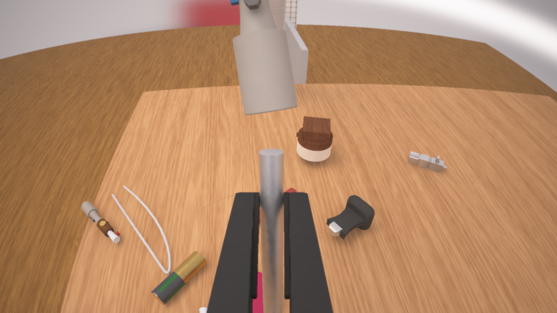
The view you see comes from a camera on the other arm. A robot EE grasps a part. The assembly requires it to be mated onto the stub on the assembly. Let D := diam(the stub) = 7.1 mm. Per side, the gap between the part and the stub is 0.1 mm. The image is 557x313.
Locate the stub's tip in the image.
[271, 152]
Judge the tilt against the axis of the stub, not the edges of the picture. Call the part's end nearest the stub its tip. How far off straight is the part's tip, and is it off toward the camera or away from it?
7°, toward the camera
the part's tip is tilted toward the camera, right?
yes
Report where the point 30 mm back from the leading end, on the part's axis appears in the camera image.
[254, 5]
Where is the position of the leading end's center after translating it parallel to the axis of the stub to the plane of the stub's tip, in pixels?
[271, 152]
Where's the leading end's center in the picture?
[271, 110]
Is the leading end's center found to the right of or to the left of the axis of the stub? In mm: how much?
0.0 mm
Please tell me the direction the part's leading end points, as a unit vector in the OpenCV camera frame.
[0.15, 0.97, 0.18]
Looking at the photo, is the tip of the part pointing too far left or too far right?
It's pointing too far right.
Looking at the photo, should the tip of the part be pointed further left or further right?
It should be pointed further left.
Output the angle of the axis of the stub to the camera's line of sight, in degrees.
73°
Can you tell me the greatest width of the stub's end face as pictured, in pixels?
25 px
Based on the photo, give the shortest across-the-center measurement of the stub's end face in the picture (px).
7 px
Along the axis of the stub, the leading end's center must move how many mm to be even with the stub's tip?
11.8 mm
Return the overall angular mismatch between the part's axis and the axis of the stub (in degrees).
11°
